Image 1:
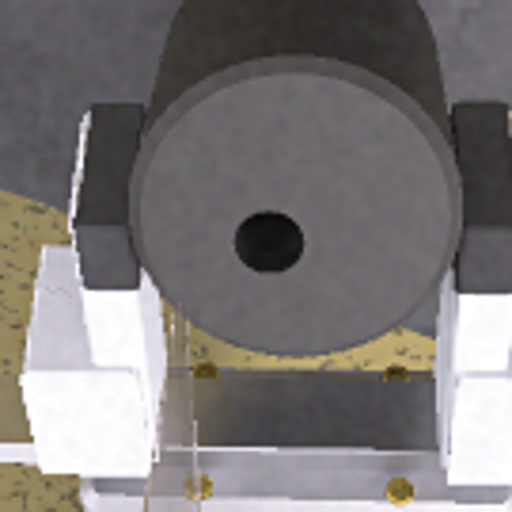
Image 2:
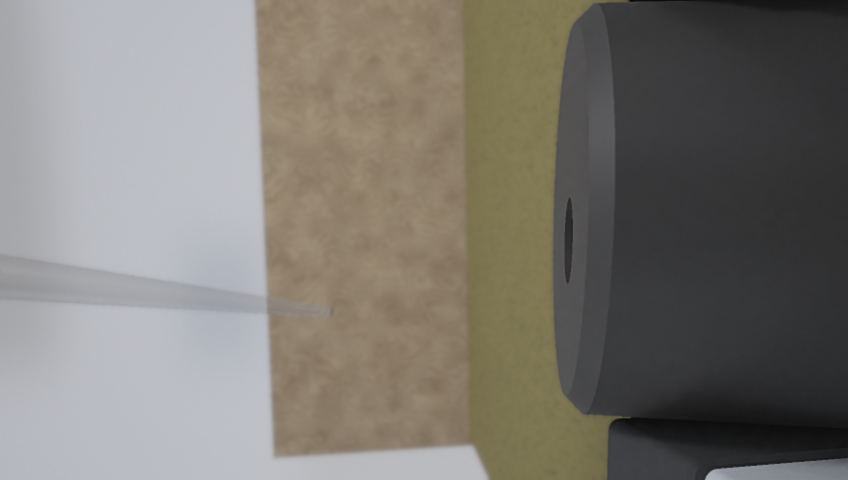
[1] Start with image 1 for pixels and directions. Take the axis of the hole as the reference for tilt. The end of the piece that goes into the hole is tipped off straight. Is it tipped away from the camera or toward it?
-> away
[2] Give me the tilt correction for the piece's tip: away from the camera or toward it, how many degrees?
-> Toward the camera, 2.3°
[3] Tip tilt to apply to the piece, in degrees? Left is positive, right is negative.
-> -3.4°
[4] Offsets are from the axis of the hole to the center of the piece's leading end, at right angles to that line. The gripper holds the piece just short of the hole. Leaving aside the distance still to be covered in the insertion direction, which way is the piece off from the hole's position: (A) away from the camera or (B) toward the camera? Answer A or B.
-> B
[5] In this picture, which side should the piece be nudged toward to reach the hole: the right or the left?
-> It should be nudged toward the right.
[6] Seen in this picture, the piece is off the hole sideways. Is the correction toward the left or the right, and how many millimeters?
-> Toward the right, 10.3 mm
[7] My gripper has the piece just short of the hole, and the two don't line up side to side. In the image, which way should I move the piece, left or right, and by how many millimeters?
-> Right, 10.3 mm
